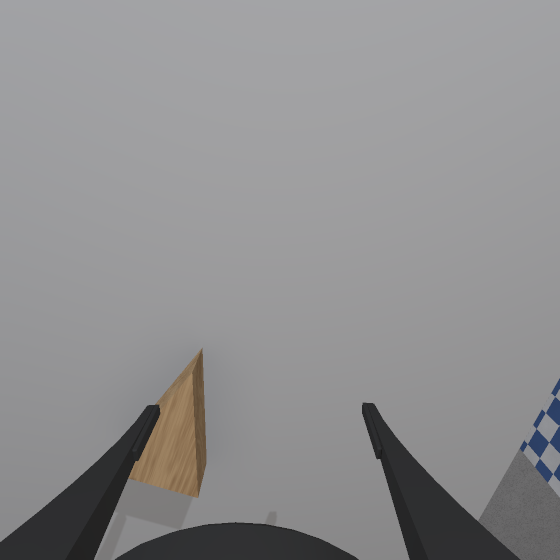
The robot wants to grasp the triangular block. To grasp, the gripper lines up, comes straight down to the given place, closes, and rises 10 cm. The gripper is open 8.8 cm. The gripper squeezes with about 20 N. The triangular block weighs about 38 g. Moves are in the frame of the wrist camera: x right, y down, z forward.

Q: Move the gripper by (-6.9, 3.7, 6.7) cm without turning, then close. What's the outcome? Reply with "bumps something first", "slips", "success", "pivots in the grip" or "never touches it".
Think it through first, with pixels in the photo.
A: Open fingertips: (80, 433) and (225, 432)
Their height above the table: 1.4 cm
Way in: clear.
The fingers overlap it by 1.5 cm from their tips.
Width at the pads: 4.0 cm
Once gripped, the pads press on it about 20° from head-on.
Weight: about 38 g
Center of mass: (172, 433), 0.3 cm horizontally from the middle of where it's gripped
The pads can hold that.
Answer: success
